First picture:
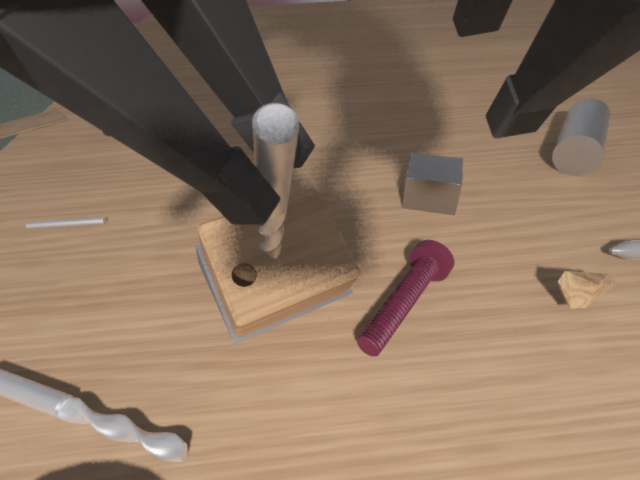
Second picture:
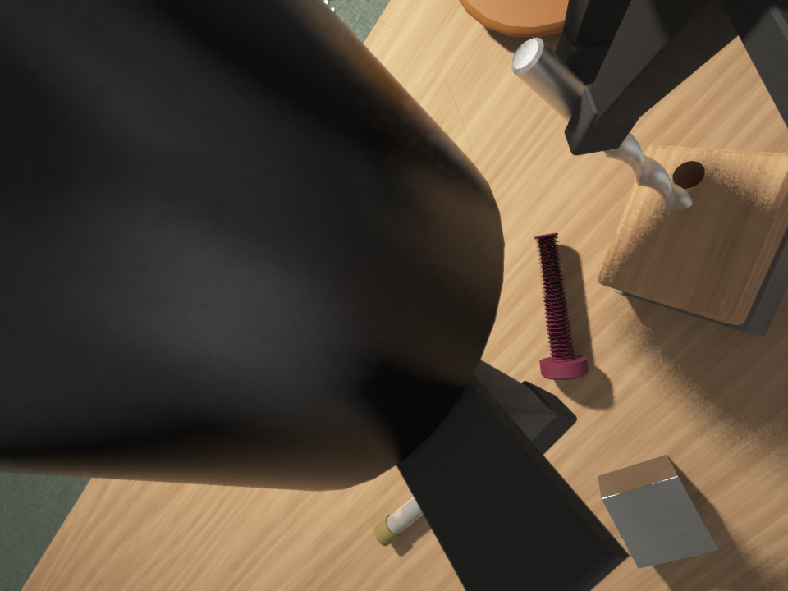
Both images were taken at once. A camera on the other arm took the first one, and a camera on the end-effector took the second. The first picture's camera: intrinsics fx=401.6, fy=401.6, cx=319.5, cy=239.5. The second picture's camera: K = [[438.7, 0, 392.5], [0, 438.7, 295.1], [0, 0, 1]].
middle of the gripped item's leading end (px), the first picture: (270, 250)
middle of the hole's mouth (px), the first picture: (244, 274)
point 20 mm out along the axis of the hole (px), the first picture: (245, 258)
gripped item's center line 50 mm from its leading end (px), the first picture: (272, 212)
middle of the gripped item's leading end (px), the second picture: (679, 204)
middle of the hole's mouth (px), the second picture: (688, 174)
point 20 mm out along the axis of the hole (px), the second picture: (672, 160)
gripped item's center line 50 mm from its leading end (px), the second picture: (621, 148)
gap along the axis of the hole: 8.0 mm
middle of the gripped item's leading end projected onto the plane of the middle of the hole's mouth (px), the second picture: (685, 209)
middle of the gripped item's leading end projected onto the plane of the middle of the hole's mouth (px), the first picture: (268, 256)

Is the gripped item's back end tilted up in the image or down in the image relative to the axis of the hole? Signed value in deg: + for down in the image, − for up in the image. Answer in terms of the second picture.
-9

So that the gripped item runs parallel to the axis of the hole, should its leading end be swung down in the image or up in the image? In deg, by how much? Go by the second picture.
up, 9°

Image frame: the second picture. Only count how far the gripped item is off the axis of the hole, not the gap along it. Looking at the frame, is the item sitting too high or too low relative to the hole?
Too low

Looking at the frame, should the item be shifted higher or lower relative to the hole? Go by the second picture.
Higher

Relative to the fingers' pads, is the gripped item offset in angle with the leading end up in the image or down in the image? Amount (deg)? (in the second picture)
down, 9°
